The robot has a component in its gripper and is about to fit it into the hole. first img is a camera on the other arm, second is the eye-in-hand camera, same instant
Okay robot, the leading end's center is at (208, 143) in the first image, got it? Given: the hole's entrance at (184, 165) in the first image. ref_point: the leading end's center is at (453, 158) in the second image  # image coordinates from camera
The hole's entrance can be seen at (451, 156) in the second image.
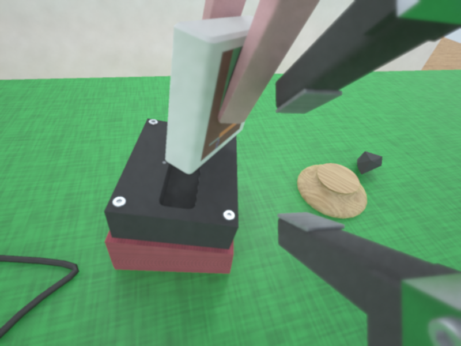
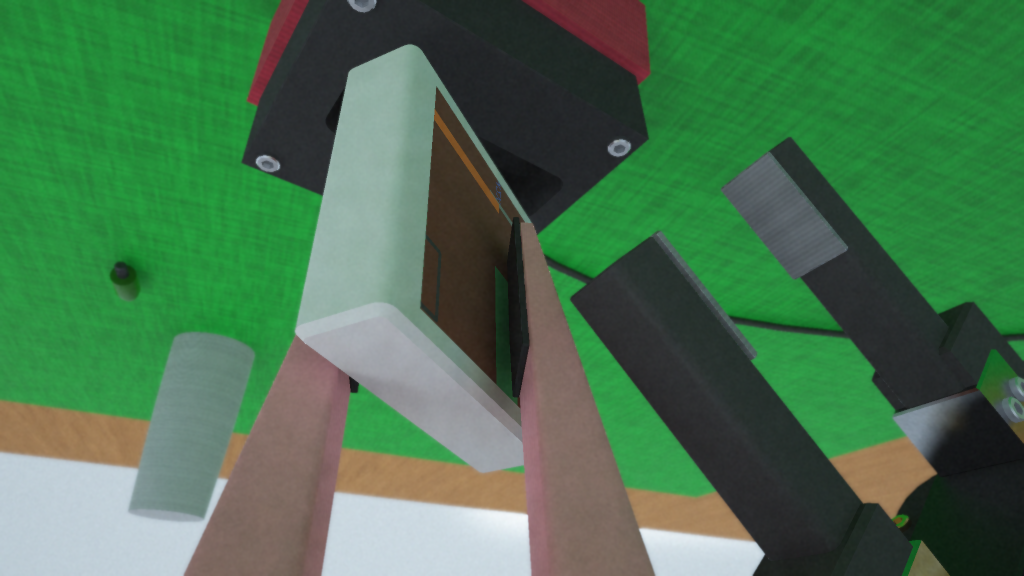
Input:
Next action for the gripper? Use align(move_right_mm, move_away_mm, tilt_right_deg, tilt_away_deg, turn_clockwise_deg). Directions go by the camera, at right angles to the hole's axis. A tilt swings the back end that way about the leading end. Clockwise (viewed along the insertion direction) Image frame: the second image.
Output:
align(-0.5, 13.8, 0, 2, -30)
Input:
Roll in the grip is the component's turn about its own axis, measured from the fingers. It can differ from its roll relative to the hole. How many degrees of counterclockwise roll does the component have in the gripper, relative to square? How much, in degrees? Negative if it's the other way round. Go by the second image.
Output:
31
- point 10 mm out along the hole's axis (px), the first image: (186, 153)
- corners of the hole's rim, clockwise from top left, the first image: (177, 133), (204, 137), (195, 210), (157, 205)
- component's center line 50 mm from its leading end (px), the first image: (227, 56)
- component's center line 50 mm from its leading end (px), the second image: (445, 345)
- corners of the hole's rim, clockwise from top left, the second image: (354, 72), (568, 182), (526, 220), (320, 126)
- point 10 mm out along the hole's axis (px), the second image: (450, 184)
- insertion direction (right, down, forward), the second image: [-0.02, -0.82, 0.57]
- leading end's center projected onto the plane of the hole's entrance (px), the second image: (454, 114)
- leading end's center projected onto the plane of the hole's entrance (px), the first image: (205, 161)
